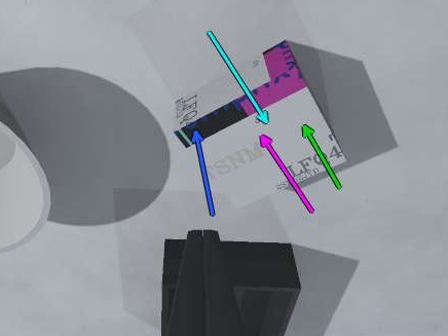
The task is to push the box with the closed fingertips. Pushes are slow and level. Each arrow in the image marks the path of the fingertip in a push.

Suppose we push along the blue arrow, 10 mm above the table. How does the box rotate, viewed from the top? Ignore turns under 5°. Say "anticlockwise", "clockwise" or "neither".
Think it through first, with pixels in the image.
The push goes from (212, 214) to (195, 132).
In the image, it goes mostly up.
The center of mass is at (258, 130).
The push's line passes left of the center of mass.
Pushing up, left of the center of mass, turns it clockwise.
Answer: clockwise
